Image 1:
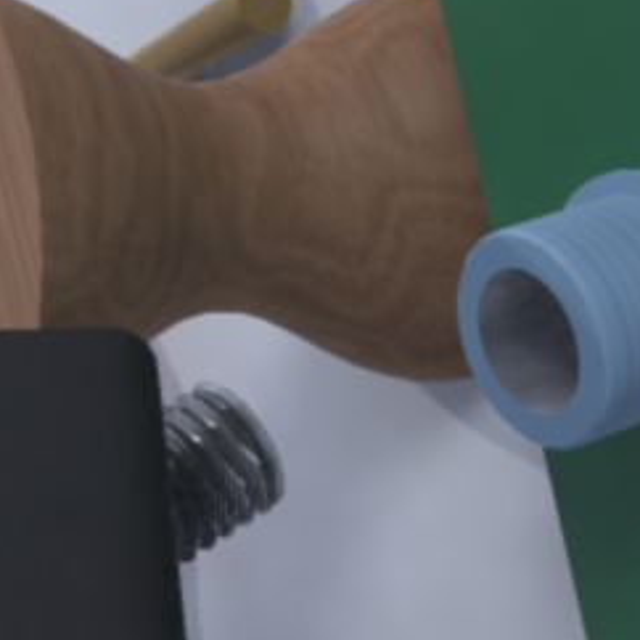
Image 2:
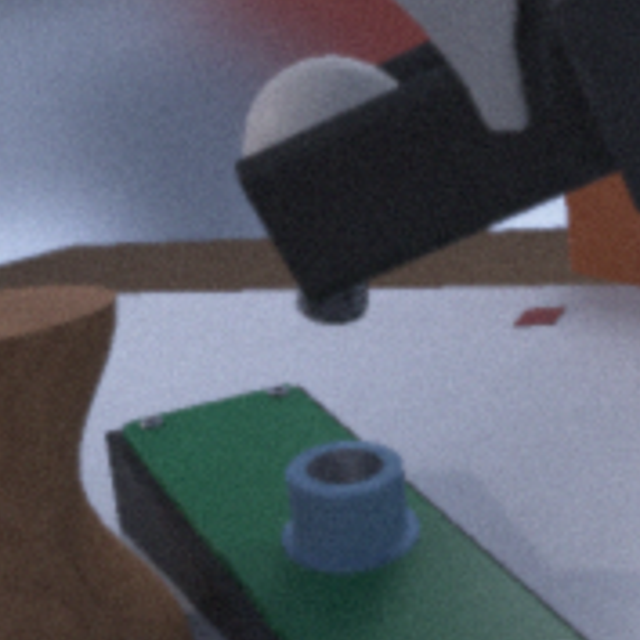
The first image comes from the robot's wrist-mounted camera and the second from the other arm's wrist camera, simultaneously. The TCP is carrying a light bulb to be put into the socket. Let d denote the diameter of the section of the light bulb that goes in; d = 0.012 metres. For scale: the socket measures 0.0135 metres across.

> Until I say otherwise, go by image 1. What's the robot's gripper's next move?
Swing the light bulb's back end 12.3° up in the image, pivoting on its leading end. Then slide it straight in.
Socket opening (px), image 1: x=526, y=341
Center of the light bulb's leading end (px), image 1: x=241, y=442
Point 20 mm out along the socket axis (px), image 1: x=336, y=407
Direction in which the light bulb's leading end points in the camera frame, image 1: [0.82, -0.48, 0.32]
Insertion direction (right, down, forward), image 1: [0.90, -0.28, 0.33]
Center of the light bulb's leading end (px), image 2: x=331, y=308
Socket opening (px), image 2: x=345, y=466
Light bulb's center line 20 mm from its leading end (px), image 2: x=335, y=196
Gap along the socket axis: 29 mm
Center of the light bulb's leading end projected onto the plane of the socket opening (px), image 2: x=346, y=465
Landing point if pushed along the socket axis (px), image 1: x=528, y=342
